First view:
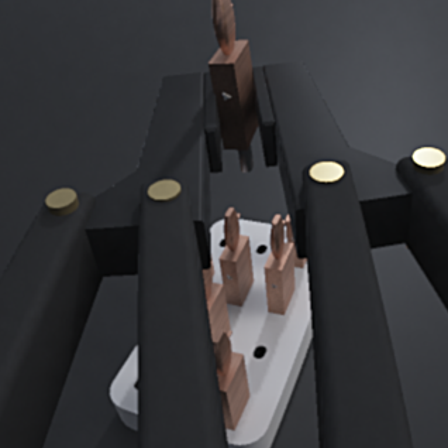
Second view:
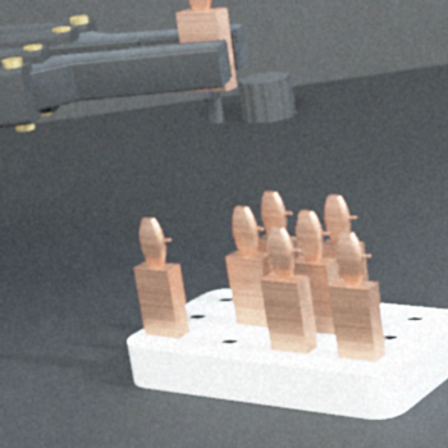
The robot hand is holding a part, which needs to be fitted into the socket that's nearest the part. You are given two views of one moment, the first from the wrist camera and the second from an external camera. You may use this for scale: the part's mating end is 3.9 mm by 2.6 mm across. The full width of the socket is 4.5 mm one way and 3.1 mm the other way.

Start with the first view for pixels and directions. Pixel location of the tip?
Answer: [247, 167]
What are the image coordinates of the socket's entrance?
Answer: [259, 352]
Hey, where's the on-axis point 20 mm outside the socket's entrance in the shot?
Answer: [254, 306]
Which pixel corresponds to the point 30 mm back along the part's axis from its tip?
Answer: [227, 40]
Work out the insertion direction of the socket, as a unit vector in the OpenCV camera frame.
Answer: [0.10, 0.90, 0.42]
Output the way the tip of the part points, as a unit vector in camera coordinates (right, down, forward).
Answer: [0.15, 0.90, 0.42]
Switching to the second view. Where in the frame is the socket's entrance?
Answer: [229, 341]
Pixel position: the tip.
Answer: [216, 122]
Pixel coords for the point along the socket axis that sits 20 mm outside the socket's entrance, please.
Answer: [218, 269]
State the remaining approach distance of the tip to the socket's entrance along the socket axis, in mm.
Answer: 59.0 mm
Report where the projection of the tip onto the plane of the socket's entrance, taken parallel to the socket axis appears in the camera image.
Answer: [249, 342]
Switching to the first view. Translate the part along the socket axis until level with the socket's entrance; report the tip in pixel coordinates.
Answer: [265, 335]
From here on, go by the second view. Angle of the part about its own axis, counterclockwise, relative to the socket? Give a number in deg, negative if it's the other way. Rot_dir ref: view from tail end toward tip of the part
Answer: 6
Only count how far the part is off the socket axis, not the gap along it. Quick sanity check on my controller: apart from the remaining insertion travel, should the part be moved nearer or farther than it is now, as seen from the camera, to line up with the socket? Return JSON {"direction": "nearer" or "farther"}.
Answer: {"direction": "farther"}
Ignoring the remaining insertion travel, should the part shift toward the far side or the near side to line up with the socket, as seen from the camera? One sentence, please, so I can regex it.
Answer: It should shift toward the far side.
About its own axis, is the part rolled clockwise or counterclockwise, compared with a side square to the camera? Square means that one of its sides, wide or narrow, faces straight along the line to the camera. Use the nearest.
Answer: clockwise
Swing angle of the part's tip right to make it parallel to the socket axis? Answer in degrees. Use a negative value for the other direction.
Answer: 1
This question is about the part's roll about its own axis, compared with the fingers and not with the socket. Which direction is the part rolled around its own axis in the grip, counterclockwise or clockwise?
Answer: clockwise
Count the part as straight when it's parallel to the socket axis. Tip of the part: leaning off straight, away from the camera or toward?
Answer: Toward
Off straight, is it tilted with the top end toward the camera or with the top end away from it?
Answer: Top away
